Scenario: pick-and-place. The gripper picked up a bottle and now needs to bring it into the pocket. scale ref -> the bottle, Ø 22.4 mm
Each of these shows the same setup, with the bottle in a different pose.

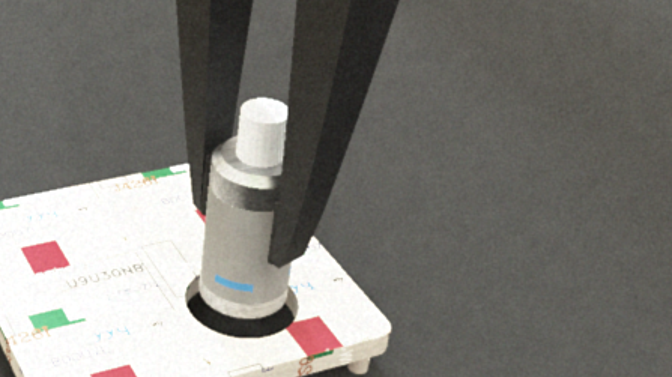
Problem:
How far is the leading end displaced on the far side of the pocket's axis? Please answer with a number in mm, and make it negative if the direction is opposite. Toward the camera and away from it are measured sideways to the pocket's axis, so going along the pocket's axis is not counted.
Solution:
0.0

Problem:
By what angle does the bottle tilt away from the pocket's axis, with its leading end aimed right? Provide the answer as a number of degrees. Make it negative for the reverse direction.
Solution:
0

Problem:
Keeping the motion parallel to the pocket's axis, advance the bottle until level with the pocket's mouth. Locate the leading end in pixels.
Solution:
(241, 300)

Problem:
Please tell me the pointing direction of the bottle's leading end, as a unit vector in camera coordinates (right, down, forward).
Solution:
[-0.03, 0.82, 0.57]

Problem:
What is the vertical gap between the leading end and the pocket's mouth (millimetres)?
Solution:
1.7 mm

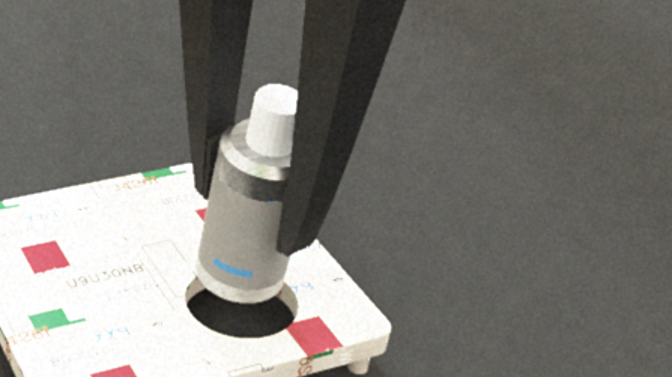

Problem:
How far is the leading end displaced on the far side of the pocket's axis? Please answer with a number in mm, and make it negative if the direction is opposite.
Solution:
-1.6

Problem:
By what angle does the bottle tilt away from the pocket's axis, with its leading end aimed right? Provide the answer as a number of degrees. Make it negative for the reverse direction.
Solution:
-5

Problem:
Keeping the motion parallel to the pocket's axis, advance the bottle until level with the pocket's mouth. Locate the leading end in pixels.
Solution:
(235, 303)

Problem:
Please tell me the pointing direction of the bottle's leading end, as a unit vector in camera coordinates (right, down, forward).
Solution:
[-0.10, 0.76, 0.64]

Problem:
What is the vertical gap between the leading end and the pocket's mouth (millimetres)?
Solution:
8.9 mm

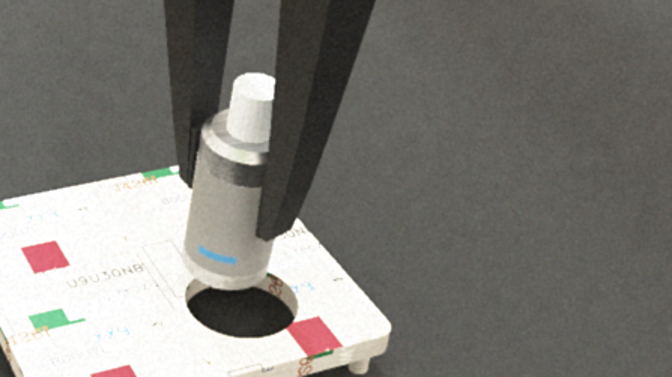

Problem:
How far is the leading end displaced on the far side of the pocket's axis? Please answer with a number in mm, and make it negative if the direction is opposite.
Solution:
+5.0

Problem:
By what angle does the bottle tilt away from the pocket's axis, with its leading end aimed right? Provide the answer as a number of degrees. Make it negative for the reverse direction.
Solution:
-3

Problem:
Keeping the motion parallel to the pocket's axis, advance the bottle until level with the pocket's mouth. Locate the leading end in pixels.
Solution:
(221, 285)

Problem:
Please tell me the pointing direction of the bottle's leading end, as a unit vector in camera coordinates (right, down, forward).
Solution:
[-0.08, 0.78, 0.62]

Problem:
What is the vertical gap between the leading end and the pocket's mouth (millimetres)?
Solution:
6.6 mm

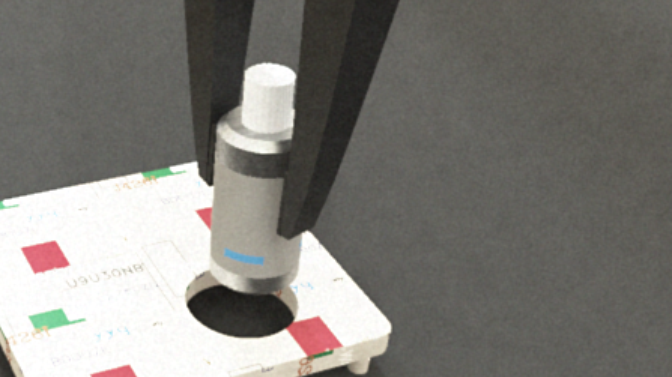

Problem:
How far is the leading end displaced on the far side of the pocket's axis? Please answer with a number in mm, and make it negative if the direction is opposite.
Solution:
-1.7

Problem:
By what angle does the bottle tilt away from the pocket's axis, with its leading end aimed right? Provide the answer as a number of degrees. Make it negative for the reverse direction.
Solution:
+2

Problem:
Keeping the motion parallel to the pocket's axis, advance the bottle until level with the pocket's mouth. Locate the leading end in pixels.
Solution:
(248, 305)

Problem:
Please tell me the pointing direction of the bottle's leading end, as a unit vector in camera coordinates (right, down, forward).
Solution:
[0.00, 0.85, 0.53]

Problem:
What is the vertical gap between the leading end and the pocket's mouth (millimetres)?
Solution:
10.8 mm

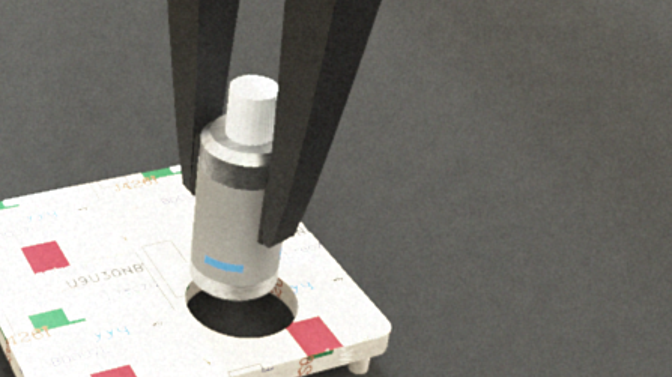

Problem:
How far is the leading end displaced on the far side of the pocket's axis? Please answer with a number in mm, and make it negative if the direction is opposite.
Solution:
-1.1

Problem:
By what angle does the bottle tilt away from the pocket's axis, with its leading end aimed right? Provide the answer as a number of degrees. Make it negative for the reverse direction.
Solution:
0

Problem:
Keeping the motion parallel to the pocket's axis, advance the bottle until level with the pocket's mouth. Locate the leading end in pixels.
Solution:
(229, 301)

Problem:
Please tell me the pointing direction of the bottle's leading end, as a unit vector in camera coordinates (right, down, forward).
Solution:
[-0.03, 0.82, 0.57]

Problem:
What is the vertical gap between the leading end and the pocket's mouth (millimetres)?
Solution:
8.0 mm

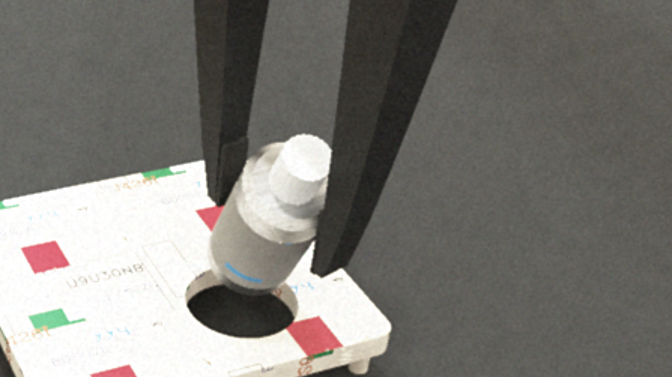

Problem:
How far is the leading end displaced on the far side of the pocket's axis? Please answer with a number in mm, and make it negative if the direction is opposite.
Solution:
+4.8

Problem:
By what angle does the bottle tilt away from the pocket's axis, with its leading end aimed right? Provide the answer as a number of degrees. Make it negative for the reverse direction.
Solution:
-10

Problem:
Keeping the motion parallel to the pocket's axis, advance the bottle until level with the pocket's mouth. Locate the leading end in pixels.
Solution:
(244, 289)

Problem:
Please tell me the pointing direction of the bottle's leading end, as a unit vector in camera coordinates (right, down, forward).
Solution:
[-0.12, 0.44, 0.89]

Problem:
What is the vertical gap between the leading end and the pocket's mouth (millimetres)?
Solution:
10.5 mm

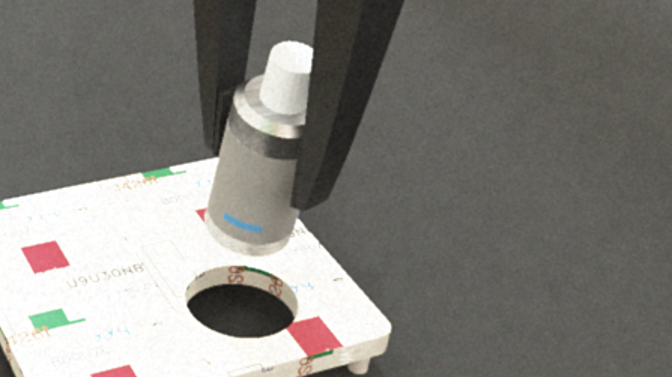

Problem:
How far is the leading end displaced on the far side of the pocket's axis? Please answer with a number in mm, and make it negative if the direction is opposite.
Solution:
+6.6

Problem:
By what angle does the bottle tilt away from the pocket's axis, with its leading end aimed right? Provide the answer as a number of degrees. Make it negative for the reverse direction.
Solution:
-6

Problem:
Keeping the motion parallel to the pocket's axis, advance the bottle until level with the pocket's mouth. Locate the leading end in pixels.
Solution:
(239, 284)

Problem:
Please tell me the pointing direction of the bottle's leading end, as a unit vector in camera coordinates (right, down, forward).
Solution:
[-0.11, 0.71, 0.69]

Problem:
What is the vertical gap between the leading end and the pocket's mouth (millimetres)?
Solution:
17.8 mm

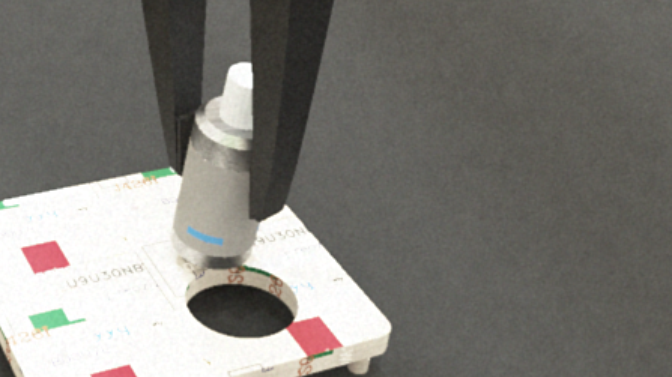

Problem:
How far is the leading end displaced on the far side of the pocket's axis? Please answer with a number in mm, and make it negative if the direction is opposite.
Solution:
+18.0

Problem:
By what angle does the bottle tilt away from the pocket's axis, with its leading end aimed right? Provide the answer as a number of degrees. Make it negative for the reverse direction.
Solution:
-6

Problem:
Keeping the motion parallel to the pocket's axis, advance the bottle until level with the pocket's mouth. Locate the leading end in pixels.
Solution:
(209, 253)

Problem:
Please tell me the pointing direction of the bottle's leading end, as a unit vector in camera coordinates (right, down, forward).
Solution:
[-0.13, 0.77, 0.62]

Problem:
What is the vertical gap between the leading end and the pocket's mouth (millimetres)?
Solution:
2.3 mm
